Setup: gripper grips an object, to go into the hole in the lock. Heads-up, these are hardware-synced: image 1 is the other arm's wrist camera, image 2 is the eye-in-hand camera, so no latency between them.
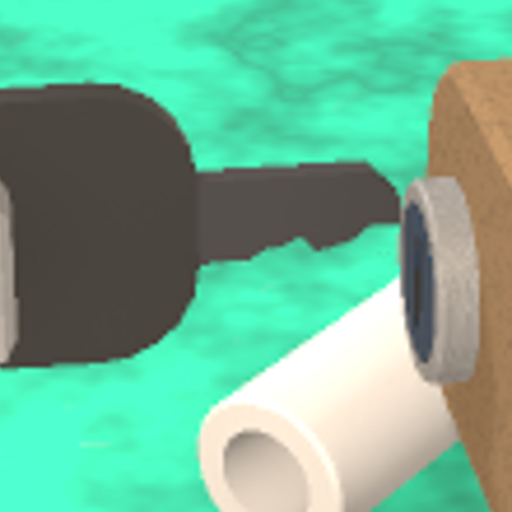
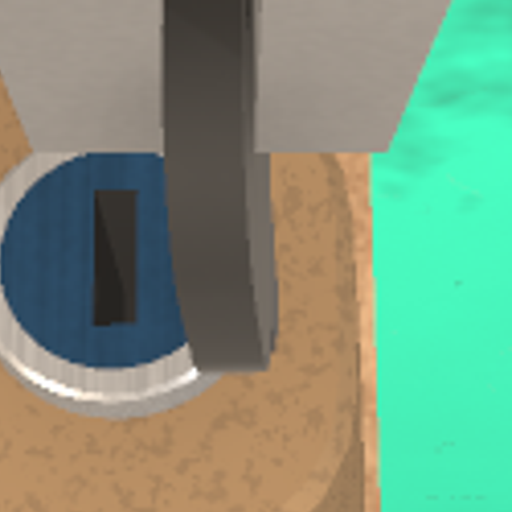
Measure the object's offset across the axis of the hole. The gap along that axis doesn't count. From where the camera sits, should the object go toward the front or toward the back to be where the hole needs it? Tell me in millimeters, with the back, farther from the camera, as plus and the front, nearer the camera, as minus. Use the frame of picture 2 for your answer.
+5 mm
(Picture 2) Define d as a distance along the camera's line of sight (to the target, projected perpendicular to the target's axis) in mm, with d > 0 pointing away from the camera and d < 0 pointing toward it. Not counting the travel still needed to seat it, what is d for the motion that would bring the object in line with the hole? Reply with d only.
5
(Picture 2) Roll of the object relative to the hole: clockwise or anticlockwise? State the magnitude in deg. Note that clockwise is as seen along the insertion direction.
0 deg
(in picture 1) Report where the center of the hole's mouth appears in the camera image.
(418, 281)
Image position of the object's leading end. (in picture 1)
(398, 206)
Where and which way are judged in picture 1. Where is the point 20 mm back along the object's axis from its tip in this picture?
(187, 219)
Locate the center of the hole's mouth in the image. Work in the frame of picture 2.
(115, 256)
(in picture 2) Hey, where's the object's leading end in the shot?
(257, 302)
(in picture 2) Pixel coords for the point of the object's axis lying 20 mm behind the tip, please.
(237, 173)
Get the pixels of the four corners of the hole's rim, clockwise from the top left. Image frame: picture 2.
(95, 190), (138, 189), (136, 324), (92, 325)
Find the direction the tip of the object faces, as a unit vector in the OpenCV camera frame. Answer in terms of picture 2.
[0.07, 0.42, 0.91]
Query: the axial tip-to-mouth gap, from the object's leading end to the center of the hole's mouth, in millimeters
0
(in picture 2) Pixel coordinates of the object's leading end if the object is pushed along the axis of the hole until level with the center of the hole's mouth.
(257, 302)
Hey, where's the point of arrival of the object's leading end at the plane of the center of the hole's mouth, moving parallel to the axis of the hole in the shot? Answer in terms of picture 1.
(399, 206)
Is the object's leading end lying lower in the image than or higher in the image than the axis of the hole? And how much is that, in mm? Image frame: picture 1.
7 mm higher
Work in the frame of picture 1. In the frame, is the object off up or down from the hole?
up
